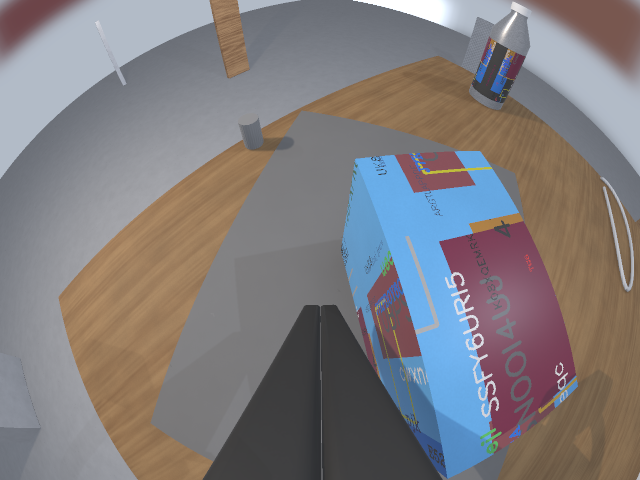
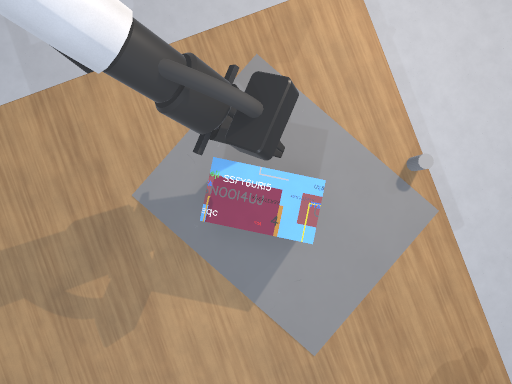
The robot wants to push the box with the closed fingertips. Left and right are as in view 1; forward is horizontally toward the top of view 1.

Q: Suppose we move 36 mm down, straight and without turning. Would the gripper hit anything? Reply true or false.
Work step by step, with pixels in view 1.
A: Path of the gripper's tip: [320, 314] to [320, 325]
Height above the table: 56 mm to 20 mm
Nothing is in the way.
Answer: false

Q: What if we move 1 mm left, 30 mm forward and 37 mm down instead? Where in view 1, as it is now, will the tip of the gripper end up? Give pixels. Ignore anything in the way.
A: [318, 277]

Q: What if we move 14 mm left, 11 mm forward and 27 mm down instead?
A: [295, 303]

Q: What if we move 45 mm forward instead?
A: [320, 225]

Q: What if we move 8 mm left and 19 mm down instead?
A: [304, 320]

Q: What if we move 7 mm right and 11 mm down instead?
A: [335, 318]

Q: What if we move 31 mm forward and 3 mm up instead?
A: [320, 248]

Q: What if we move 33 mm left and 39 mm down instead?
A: [265, 324]

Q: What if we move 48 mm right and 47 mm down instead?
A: [395, 324]
